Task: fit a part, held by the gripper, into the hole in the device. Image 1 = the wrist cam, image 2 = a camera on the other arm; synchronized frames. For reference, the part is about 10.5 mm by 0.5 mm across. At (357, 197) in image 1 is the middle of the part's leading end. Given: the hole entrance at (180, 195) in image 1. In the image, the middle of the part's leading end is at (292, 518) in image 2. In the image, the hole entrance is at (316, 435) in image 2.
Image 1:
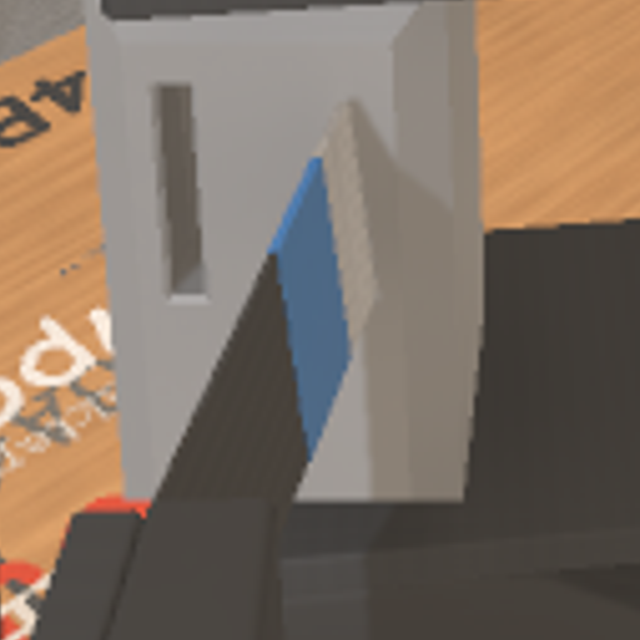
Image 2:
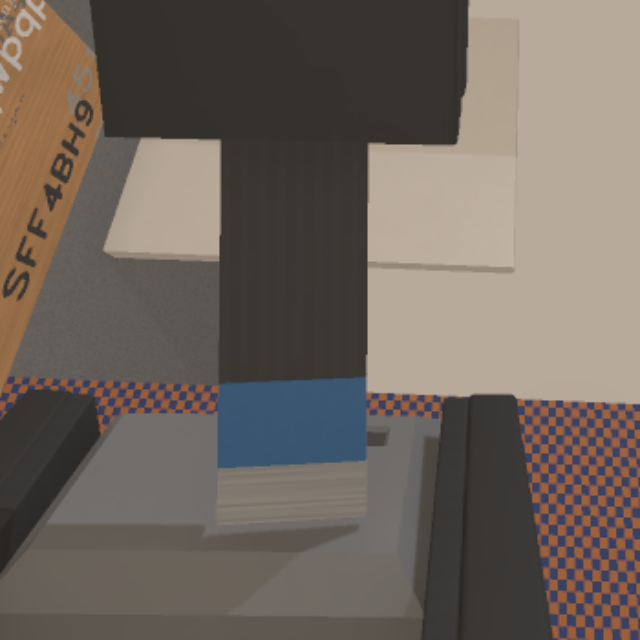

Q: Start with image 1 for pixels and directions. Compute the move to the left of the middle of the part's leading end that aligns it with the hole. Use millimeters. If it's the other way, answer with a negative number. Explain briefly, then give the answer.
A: Tip at (357, 197), hole at (180, 195)
Gap along the axis ≈ 0.8 mm
Pushed straight in, it lands at (359, 186)
Its miss has a component of 170.8 px to the right
Scale that way ≈ 20.87 px/mm
Offset = 170.8 / 20.87 = 8.2 mm
Answer: 8.2
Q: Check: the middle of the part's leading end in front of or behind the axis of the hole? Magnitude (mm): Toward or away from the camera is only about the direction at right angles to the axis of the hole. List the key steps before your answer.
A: Image 1: tip at (357, 197), hole at (180, 195)
Image 2: tip at (292, 518), hole at (316, 435)
Let g be the gap along the axis, d the offset away from image 1's camera, and s the offset to the right in image 1
s ≈ 8.2 mm
In image 1 it looks -2.1 mm out along the axis: 0.64 g + 0.76 d - 0.05 s = -2.1
In image 2 it looks -1.9 mm across the axis (right is positive): -0.85 d - 0.53 s = -1.9
Solving: g = 0.8 mm, d = -2.9 mm
Answer: In front, 2.9 mm
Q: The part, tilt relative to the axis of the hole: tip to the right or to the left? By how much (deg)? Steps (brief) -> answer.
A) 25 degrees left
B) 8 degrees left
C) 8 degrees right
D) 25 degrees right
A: Tip at (357, 197)
10 mm back along its center line: (289, 358)
If it were straight, that would be at (322, 359)
The difference has a component of 32.4 px to the left
At about 23.5 px/mm, that's 32.4 / 23.5 = 1.4 mm
Its rear end leans asin(1.4 / 10) = 8° that way, so its tip points to the right
Answer: C
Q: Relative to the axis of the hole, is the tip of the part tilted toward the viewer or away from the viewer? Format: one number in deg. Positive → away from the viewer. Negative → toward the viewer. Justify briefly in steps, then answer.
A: If it were straight, the part would be seen about 39° from end-on
It's seen about 42° from end-on
Its rear end leans 42 - 39 = 3° away from the viewer, so its tip points toward the viewer
Answer: -3
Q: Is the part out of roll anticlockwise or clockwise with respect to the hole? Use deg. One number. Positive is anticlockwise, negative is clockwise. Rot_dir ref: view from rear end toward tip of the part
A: 5
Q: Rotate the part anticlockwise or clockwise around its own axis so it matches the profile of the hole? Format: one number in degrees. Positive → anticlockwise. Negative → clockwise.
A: -5
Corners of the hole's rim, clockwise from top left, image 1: (155, 88), (189, 88), (203, 298), (171, 298)
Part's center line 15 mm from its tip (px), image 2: (294, 309)
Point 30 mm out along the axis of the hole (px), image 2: (306, 91)
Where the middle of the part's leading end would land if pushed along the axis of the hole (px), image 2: (292, 528)
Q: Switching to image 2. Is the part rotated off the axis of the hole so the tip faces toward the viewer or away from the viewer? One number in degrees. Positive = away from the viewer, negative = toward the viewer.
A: -8
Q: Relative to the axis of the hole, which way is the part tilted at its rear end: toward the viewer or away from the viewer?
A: Away
